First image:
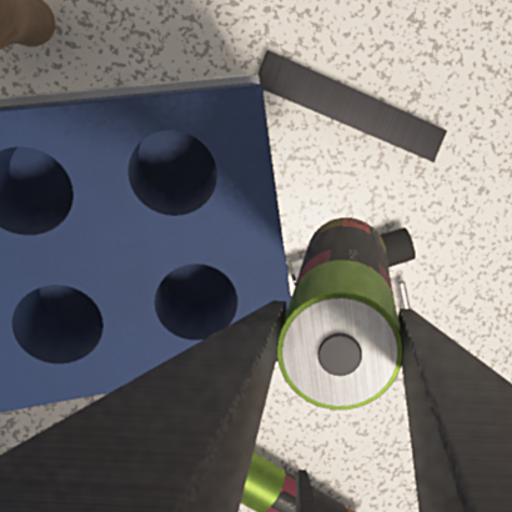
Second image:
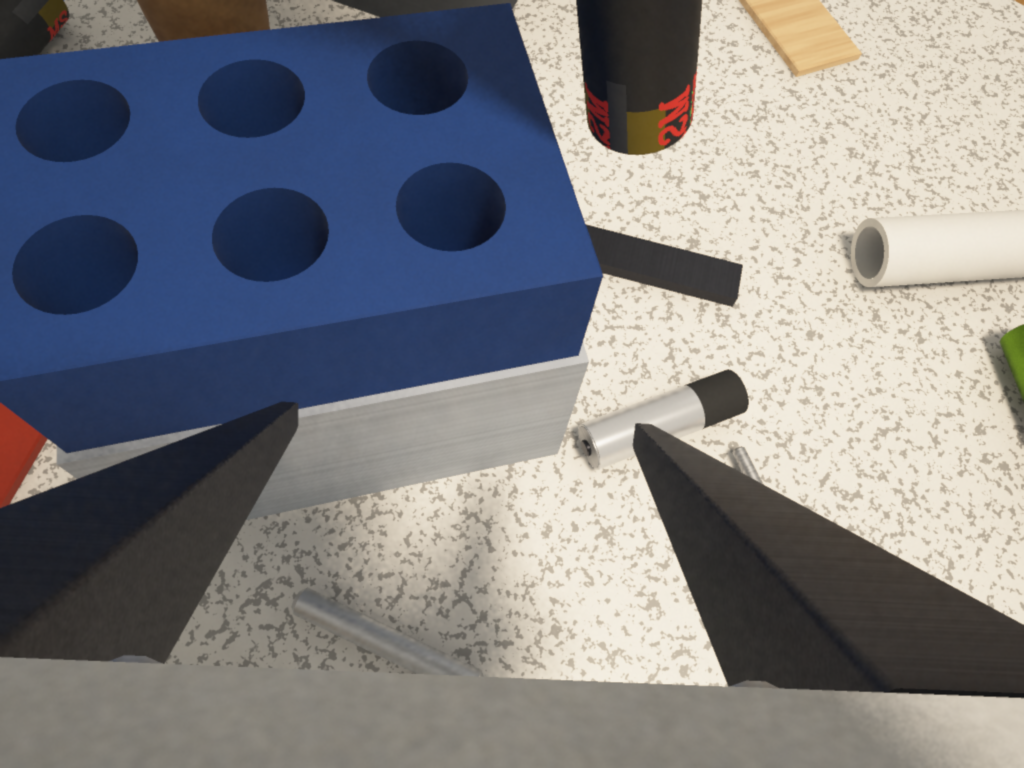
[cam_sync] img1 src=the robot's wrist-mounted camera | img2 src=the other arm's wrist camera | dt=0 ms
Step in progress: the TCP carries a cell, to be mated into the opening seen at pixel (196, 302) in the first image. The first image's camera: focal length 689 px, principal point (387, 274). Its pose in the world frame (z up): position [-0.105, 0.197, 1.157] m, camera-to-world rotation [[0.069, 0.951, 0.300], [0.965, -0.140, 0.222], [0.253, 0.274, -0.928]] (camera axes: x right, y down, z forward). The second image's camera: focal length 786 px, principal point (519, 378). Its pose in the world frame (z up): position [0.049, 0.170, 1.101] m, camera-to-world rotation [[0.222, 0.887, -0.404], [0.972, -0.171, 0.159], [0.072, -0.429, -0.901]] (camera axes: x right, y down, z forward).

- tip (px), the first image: (346, 256)
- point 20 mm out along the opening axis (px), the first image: (196, 328)
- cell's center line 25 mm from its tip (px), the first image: (344, 281)
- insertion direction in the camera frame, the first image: [-0.25, -0.27, 0.93]
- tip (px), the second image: (639, 114)
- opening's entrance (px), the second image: (451, 205)
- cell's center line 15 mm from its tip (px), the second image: (639, 55)
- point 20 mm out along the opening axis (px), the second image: (450, 132)
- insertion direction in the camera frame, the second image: [-0.07, 0.43, 0.90]
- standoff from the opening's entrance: 8.1 mm
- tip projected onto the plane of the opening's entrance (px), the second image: (631, 143)
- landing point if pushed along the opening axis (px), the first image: (340, 248)
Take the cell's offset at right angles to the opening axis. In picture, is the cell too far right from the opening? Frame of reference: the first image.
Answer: Yes
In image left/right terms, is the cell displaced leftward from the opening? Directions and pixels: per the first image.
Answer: No
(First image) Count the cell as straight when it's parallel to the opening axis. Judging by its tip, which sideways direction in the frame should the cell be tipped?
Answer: Left
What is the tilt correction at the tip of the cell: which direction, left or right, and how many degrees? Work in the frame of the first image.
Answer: Left, 11°
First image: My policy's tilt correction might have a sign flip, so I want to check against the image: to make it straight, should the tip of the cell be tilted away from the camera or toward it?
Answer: The tip should be tilted toward the camera.
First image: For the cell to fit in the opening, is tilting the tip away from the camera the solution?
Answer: No
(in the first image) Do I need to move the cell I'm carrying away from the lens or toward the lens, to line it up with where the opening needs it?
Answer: I need to move it away from the lens.
